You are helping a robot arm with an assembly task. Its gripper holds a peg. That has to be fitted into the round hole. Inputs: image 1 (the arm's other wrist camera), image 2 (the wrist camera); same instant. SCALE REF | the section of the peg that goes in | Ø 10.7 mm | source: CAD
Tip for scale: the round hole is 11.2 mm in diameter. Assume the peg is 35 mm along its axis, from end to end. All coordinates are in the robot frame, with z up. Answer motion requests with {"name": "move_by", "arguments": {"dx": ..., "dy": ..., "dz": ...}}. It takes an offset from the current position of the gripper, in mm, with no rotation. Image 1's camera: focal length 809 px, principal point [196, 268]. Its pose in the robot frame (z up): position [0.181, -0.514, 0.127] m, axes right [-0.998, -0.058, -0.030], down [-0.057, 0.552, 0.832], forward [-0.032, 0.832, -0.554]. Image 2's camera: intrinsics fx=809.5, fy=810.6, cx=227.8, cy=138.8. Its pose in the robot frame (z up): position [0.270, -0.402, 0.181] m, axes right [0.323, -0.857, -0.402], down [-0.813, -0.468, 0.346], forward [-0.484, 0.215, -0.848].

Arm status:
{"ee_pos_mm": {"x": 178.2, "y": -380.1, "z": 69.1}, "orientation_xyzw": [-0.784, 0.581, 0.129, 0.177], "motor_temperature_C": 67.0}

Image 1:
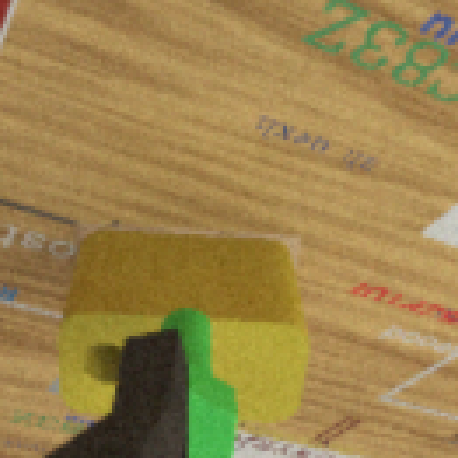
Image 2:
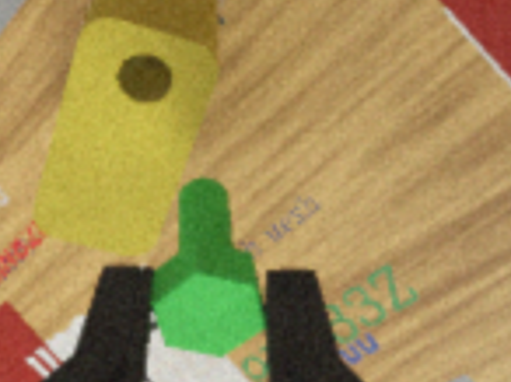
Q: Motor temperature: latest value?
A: 67.0 C
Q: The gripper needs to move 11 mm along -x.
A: {"name": "move_by", "arguments": {"dx": -11.0, "dy": 0.0, "dz": 0.0}}
